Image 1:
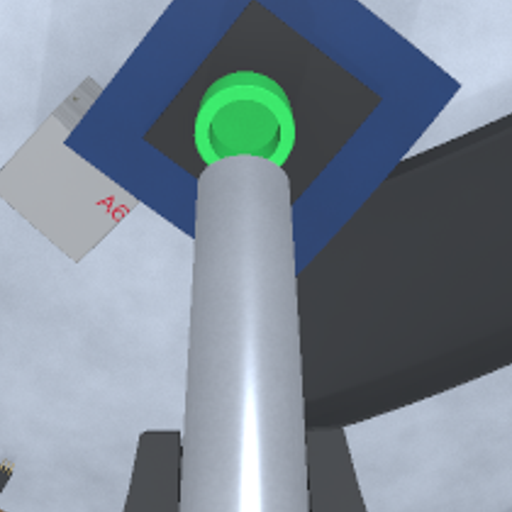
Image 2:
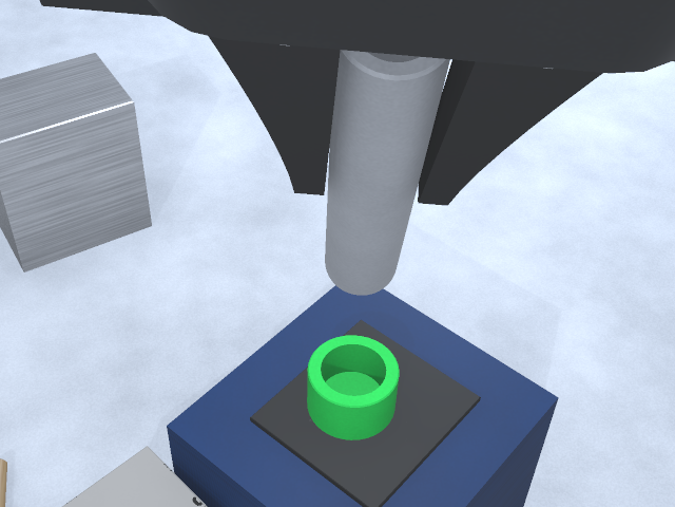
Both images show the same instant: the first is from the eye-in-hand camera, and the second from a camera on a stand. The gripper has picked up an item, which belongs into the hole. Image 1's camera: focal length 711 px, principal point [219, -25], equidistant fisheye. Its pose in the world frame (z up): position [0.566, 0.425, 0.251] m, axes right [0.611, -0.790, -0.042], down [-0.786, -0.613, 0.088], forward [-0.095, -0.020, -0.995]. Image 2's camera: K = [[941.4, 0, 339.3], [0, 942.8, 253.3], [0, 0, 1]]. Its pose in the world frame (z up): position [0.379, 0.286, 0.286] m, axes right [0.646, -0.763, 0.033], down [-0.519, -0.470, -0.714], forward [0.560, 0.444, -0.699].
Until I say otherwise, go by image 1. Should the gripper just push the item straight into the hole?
Not yet. Swing the item's rear end 25° to the near side, pivoting on its leading end. Shift the item 2 mm to the far side. Then guide it straight in.
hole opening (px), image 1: [244, 134]
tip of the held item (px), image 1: [243, 187]
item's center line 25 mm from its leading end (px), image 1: [244, 284]
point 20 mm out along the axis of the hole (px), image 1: [243, 159]
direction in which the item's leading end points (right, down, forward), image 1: [0.02, -0.51, 0.86]
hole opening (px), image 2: [353, 369]
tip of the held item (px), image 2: [361, 260]
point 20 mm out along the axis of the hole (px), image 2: [356, 324]
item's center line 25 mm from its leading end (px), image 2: [366, 225]
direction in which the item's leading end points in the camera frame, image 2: [-0.03, 0.35, 0.94]
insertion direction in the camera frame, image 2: [-0.03, 0.71, 0.70]
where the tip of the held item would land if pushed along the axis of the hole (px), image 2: [354, 363]
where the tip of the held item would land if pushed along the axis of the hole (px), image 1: [245, 126]
